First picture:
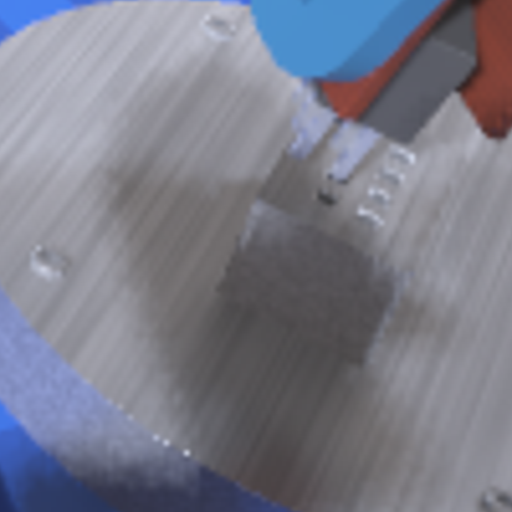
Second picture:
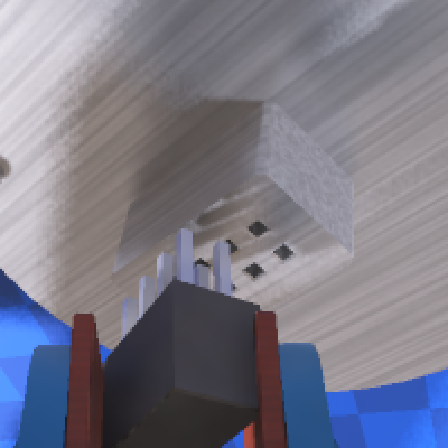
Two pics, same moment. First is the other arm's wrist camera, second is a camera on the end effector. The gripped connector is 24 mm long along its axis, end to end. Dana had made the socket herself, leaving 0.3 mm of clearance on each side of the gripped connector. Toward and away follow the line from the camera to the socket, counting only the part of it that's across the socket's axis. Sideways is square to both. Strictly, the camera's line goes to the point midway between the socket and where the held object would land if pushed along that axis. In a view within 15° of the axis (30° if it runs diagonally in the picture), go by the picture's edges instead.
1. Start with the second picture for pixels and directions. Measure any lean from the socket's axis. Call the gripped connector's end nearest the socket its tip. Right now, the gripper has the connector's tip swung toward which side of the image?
Left
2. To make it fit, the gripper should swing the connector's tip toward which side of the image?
Right
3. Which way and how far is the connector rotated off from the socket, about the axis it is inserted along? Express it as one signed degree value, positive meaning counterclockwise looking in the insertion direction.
+16°
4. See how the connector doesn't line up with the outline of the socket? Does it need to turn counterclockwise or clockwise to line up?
clockwise
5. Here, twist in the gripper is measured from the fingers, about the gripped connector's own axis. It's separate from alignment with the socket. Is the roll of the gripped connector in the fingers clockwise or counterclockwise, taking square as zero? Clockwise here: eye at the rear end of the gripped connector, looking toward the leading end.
clockwise
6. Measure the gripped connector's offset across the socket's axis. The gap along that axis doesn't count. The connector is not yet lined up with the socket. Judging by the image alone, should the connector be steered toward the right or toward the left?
Toward the right
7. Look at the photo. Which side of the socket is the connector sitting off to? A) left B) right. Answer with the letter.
A
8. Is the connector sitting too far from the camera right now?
No
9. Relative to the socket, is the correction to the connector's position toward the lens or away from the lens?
Away from the lens
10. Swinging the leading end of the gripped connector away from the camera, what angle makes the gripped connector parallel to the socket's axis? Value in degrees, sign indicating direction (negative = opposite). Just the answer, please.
7
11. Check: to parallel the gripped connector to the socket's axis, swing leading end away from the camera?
yes
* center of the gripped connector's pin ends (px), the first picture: [317, 123]
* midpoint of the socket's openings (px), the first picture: [364, 176]
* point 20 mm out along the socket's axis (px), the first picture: [425, 45]
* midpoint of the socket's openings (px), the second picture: [227, 269]
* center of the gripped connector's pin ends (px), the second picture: [173, 274]
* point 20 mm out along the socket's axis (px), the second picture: [211, 386]
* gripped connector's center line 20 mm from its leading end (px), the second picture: [174, 412]
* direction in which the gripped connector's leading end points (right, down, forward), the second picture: [0.00, -0.85, 0.52]
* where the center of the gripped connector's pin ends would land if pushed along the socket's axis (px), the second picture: [179, 246]
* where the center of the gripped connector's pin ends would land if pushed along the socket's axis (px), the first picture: [302, 157]
